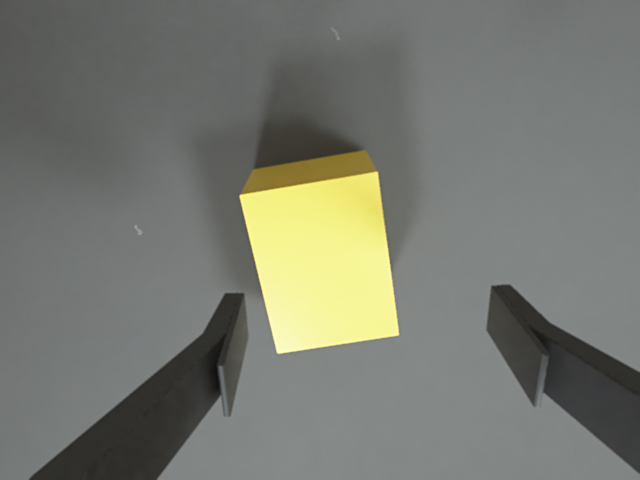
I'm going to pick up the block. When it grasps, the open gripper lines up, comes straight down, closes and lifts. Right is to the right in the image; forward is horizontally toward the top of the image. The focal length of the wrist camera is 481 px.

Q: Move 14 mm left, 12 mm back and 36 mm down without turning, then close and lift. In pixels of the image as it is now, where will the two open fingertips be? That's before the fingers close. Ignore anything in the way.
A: (222, 295) and (414, 289)

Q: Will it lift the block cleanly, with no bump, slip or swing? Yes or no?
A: No
